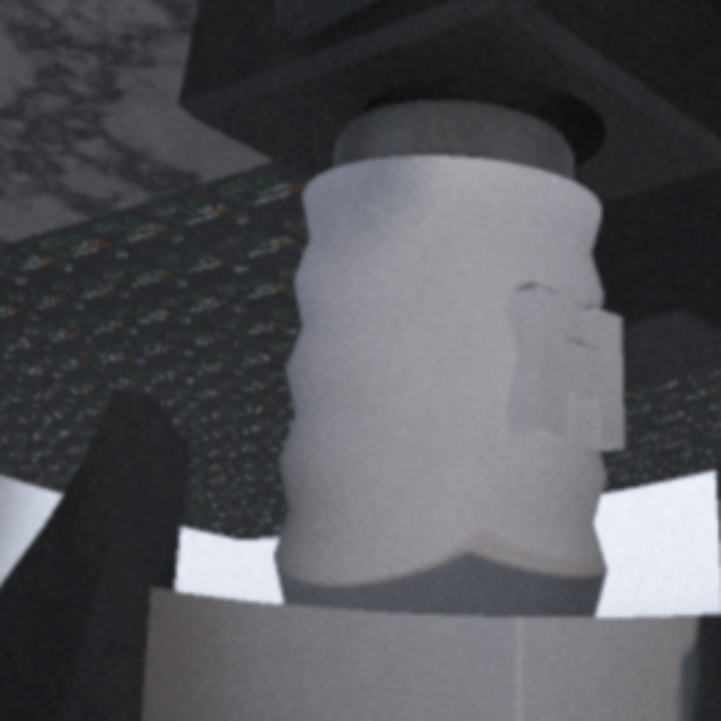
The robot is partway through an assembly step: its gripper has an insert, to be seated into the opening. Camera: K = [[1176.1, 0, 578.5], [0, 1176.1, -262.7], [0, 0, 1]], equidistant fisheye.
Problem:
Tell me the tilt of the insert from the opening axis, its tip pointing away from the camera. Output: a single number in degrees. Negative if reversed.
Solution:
-2.5
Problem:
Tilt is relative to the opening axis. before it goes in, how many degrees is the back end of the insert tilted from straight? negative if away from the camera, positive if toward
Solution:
-2.5°
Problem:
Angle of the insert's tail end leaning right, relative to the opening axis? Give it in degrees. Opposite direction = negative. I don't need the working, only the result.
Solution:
0.1
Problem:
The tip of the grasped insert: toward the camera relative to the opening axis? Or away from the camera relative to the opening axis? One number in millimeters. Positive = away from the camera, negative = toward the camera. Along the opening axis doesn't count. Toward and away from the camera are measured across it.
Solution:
-2
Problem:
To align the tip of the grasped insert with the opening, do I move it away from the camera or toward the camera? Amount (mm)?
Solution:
away, 2 mm
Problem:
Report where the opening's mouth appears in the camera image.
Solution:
(482, 134)
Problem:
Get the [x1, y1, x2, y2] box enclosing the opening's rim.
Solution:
[359, 75, 606, 183]
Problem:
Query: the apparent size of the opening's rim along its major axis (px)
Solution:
247 px
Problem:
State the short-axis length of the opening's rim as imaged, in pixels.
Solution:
108 px
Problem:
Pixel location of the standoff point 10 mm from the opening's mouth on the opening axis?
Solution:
(479, 217)
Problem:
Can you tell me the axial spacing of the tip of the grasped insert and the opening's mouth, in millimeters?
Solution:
3 mm
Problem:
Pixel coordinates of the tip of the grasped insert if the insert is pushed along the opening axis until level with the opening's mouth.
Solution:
(455, 124)
